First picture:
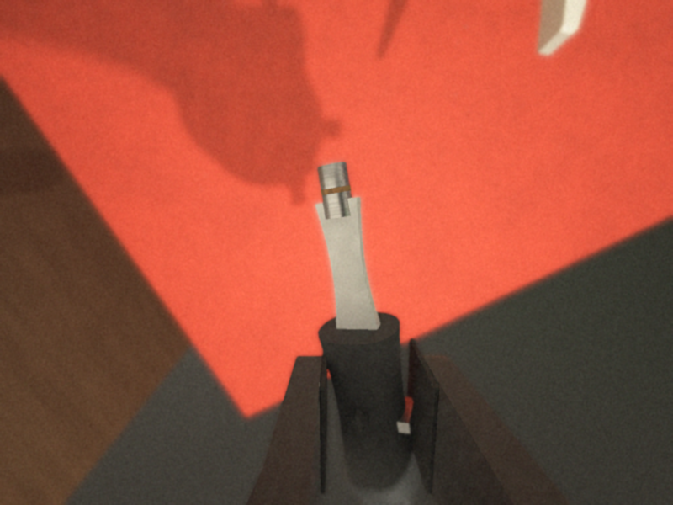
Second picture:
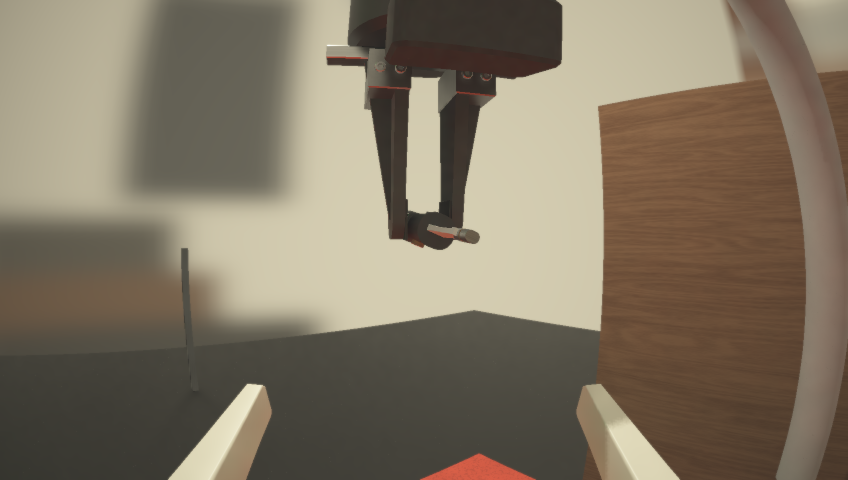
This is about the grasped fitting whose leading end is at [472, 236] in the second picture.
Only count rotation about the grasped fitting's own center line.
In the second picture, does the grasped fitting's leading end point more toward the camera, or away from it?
toward
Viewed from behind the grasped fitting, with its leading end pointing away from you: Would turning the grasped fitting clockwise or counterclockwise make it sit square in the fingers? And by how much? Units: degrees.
clockwise, 22°
